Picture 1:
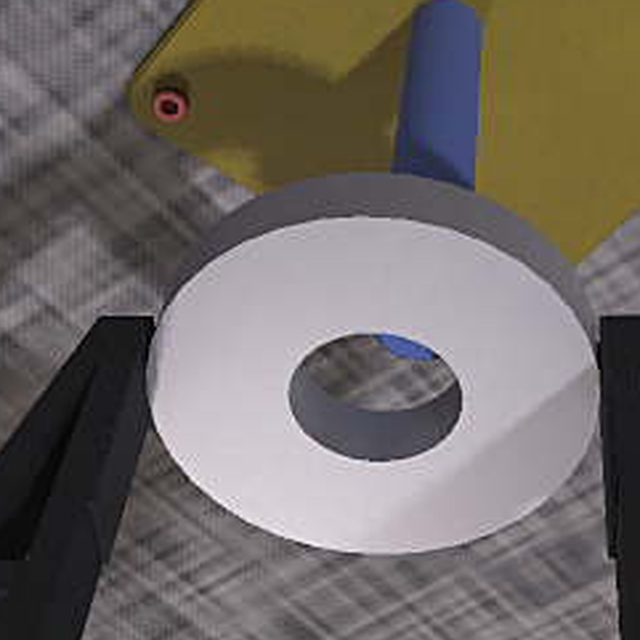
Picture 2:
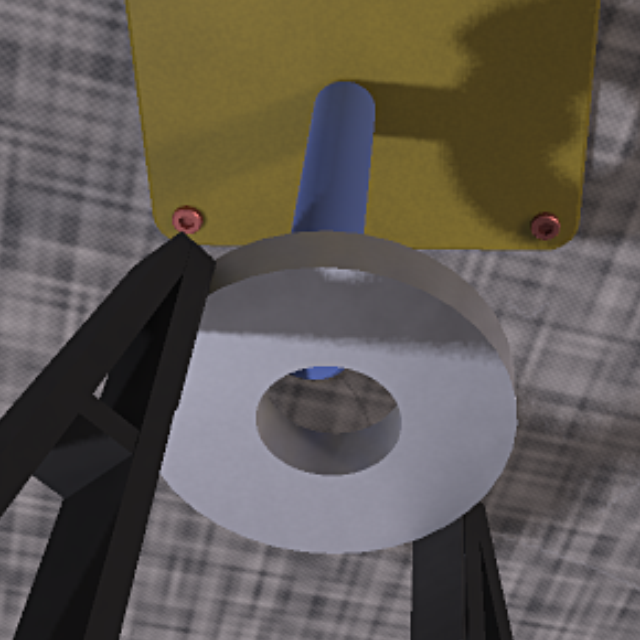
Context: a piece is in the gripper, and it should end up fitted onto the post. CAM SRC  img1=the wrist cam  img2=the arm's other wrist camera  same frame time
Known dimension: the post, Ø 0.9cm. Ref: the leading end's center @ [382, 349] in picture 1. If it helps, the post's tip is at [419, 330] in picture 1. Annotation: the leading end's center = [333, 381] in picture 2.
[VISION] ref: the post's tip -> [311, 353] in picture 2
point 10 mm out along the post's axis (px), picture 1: [412, 403]
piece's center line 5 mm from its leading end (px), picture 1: [377, 385]
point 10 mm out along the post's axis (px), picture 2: [302, 414]
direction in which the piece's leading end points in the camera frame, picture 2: [-0.04, -0.57, 0.82]
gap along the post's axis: 2.0 mm
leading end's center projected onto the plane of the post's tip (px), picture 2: [335, 369]
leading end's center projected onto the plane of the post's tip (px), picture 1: [383, 334]
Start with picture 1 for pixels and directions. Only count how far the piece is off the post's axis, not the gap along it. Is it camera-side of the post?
No.
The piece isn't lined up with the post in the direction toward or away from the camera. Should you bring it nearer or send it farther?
Nearer
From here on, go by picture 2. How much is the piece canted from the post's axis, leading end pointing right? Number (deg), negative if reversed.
0
